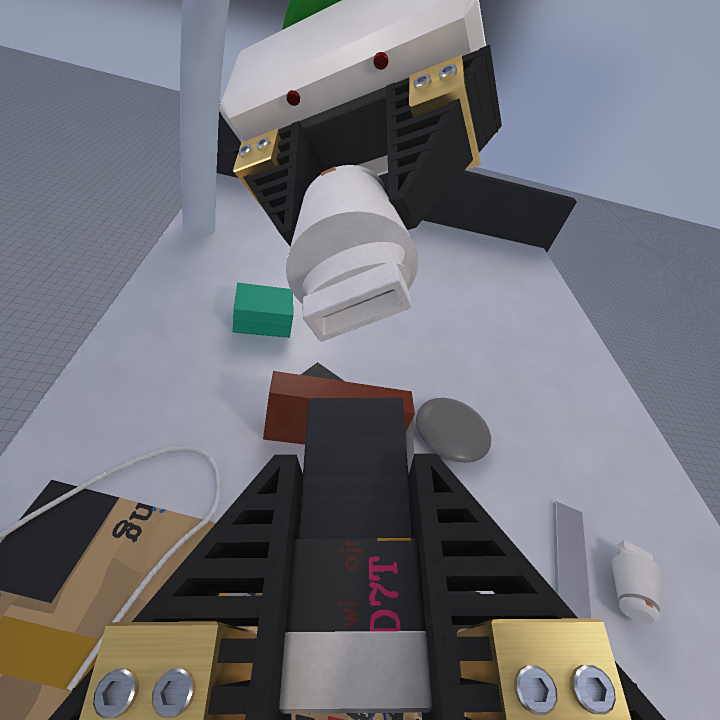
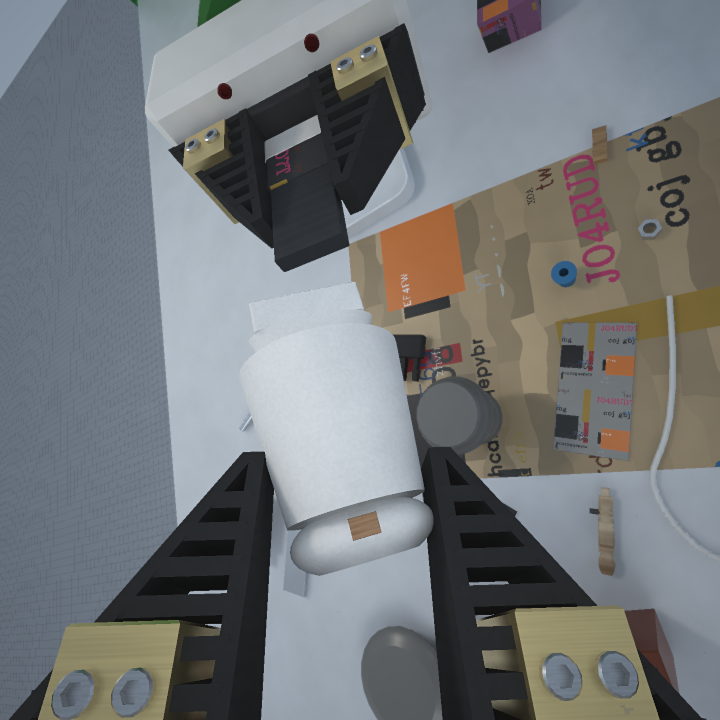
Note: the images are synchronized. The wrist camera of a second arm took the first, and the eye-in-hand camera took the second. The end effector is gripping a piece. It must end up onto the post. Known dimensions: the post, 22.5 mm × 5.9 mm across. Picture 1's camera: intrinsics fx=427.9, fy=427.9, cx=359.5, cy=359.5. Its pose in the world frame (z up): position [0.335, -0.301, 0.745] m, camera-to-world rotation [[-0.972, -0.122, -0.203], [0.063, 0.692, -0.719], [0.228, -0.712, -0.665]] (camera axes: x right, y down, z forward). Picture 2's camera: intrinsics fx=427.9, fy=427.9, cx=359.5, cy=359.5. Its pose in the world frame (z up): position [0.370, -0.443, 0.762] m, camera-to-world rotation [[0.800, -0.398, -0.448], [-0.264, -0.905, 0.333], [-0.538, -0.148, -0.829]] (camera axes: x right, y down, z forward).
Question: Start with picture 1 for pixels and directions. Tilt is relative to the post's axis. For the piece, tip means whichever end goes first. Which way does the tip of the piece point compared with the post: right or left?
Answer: Right
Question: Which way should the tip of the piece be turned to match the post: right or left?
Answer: Left
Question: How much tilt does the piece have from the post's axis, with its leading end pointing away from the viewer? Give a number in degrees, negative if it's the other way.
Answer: -7
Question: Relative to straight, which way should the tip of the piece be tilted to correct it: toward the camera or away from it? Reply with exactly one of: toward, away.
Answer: away
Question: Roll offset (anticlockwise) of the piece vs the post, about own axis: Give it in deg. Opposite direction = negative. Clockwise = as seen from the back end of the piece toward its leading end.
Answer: -23
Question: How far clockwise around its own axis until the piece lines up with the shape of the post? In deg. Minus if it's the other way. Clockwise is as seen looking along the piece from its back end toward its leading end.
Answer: -23
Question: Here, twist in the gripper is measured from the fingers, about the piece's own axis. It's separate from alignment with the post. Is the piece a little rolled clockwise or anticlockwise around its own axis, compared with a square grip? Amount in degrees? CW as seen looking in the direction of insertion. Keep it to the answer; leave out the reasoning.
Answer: 1 degree clockwise
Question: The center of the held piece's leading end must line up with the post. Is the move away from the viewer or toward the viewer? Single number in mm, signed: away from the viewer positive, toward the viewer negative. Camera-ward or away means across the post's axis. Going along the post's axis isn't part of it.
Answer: 7
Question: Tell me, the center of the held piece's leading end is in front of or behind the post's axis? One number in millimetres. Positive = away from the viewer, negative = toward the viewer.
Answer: -7
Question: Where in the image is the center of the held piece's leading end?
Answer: (357, 313)
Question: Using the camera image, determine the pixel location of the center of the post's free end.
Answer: (355, 404)
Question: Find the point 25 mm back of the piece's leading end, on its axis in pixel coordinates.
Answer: (350, 257)
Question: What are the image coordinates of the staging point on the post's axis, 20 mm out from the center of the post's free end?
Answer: (355, 338)
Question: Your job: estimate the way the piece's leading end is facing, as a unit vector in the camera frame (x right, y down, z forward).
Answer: [0.08, 0.74, -0.67]
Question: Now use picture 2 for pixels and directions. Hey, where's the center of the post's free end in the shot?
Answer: (311, 253)
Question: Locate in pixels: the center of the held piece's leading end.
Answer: (304, 302)
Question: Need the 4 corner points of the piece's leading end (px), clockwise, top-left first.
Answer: (248, 302), (355, 280), (354, 302), (256, 323)
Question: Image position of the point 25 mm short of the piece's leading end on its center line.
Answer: (326, 390)
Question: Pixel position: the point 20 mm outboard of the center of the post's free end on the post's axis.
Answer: (318, 307)
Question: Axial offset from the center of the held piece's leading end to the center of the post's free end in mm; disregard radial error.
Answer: 23 mm
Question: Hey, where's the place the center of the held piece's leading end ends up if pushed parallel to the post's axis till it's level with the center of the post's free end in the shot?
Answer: (298, 238)
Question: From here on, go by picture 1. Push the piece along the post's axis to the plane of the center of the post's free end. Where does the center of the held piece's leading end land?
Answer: (358, 388)
